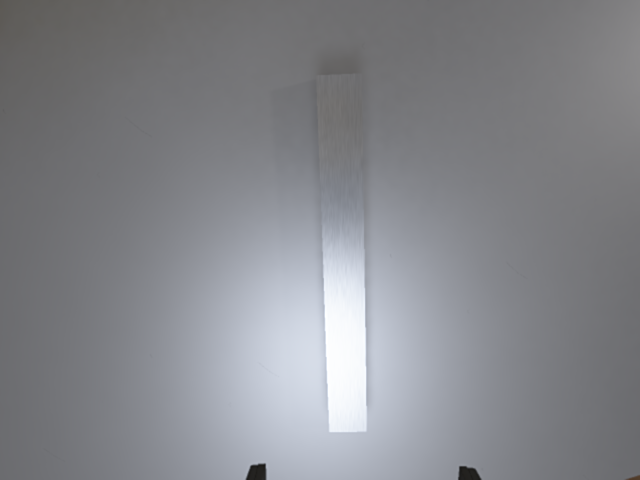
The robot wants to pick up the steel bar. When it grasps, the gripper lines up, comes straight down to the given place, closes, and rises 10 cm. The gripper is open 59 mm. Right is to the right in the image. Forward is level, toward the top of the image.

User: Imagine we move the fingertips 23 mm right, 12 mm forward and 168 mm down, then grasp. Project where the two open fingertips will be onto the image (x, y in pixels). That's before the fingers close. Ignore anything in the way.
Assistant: (334, 269) and (421, 269)

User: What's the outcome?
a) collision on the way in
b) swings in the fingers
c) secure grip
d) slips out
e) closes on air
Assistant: a
